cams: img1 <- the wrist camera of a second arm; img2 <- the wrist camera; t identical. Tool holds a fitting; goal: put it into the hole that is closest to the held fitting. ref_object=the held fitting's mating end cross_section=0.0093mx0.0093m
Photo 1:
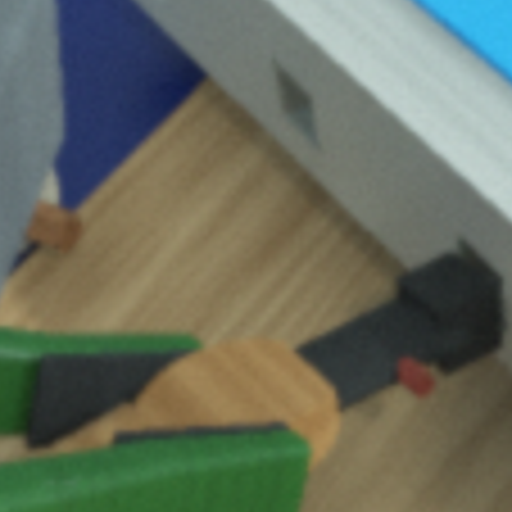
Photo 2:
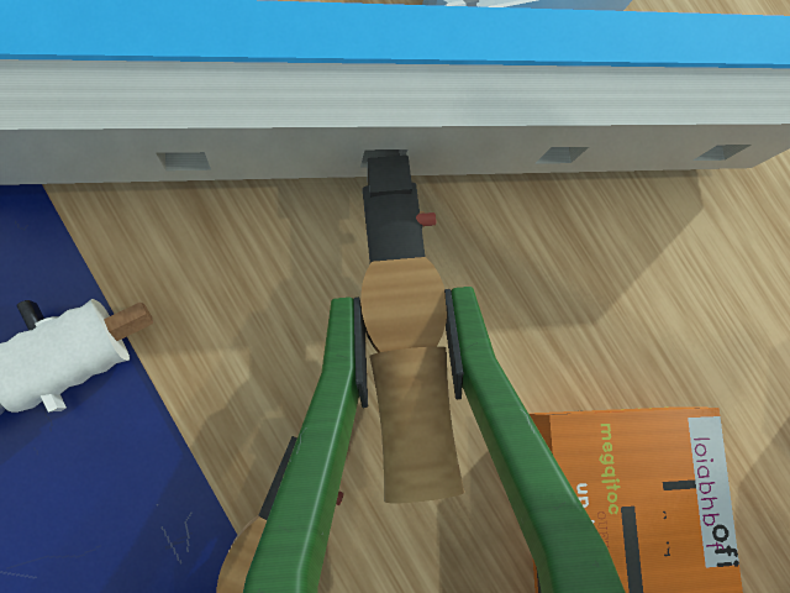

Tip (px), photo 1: x=478, y=297
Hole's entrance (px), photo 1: x=481, y=283
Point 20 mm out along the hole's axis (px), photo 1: x=339, y=358
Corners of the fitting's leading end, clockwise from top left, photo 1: x=454, y=251, x=495, y=284, x=503, y=343, x=462, y=310
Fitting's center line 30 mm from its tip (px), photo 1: x=262, y=407
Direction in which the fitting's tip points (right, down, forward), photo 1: [0.81, -0.37, 0.46]
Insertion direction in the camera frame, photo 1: [0.82, -0.40, 0.42]
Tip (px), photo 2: x=386, y=164
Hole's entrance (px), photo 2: x=383, y=158
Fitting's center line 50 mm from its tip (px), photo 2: x=411, y=381
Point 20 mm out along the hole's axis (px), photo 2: x=390, y=242
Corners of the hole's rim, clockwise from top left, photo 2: x=364, y=149, x=408, y=149, x=400, y=166, x=360, y=167
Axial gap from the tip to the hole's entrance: 1.1 mm
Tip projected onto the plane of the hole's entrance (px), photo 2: x=386, y=160
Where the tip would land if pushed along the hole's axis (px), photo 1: x=486, y=293
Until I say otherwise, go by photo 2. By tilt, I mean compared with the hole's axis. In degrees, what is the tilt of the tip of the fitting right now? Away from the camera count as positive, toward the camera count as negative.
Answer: +2°
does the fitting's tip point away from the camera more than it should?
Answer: yes
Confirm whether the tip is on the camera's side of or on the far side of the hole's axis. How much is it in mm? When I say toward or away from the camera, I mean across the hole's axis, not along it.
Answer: Far side, 1.2 mm
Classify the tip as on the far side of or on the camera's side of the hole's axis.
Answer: Far side
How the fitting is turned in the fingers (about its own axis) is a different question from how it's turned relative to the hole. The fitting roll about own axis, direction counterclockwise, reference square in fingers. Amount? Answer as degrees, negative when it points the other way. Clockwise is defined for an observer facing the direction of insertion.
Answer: -5
